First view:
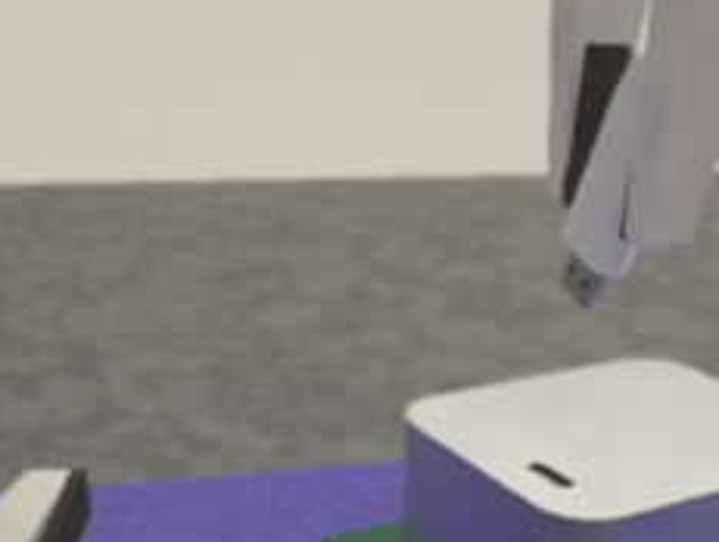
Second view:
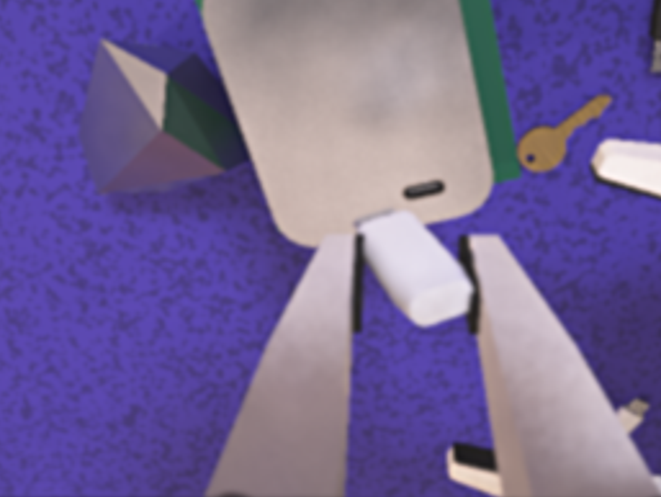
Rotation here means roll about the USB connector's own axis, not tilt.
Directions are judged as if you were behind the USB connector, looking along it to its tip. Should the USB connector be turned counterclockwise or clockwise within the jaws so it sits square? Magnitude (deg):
11.8 deg clockwise
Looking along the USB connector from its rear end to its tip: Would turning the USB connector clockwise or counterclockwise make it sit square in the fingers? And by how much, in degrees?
11.8 deg clockwise
